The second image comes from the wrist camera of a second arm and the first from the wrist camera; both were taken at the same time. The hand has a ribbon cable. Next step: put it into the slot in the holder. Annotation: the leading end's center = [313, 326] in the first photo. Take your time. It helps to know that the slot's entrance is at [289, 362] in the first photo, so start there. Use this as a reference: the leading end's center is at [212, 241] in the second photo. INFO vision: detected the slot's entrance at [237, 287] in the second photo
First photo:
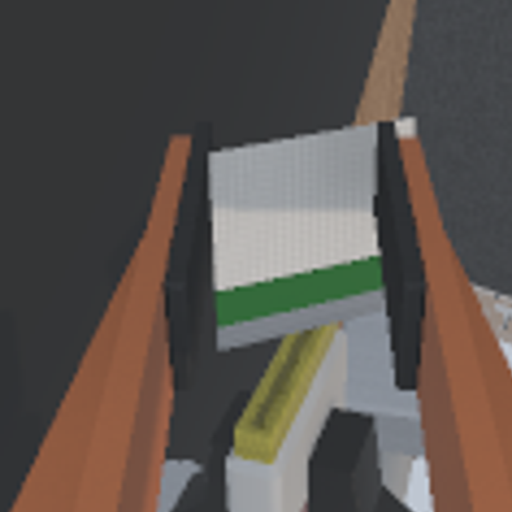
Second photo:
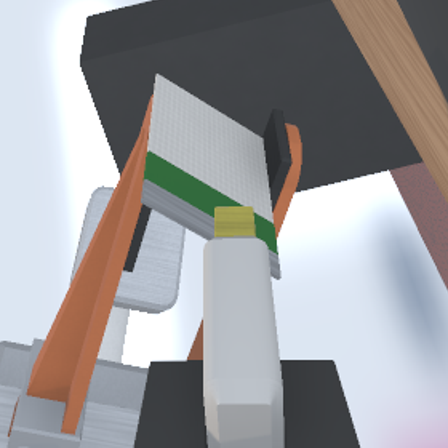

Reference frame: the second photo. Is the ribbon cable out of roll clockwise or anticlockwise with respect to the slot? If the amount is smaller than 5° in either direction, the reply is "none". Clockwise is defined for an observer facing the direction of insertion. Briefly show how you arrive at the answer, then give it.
Across its leading end, its midline runs from [144, 202] to [277, 278]
Matched to the slot, that would run from [208, 177] to [216, 299]
So it's rolled about 50° clockwise
Final answer: clockwise

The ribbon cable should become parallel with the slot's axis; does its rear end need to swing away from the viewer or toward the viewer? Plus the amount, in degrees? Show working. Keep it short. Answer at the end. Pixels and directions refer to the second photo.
Leading end at [212, 241]
30 mm back along its center line: [210, 109]
If it were straight, that would be at [211, 111]
The difference has a component of 1.6 px toward the viewer
At about 3.7 px/mm, that's 1.6 / 3.7 = 0.4 mm
Its rear end leans asin(0.4 / 30) = 1° that way, so its leading end points away from the viewer
Final answer: 1° away

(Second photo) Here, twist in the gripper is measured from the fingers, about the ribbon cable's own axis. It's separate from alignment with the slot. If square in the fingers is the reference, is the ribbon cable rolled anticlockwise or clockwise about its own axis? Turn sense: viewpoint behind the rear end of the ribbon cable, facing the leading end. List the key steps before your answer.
Across its leading end, its midline runs from [144, 202] to [277, 278]
Square in the fingers, that would run from [131, 223] to [293, 258]
So it's rolled about 22° anticlockwise
Final answer: anticlockwise
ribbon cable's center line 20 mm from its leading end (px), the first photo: [314, 206]
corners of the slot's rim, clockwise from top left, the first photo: [312, 305], [324, 307], [263, 428], [249, 425]
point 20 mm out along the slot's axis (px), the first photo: [287, 250]
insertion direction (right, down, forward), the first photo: [0.01, 0.88, 0.48]
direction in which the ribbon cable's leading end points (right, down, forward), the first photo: [0.00, 0.88, 0.47]
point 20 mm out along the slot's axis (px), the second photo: [232, 178]
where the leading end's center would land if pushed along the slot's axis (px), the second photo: [213, 287]
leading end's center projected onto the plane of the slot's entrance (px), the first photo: [314, 367]
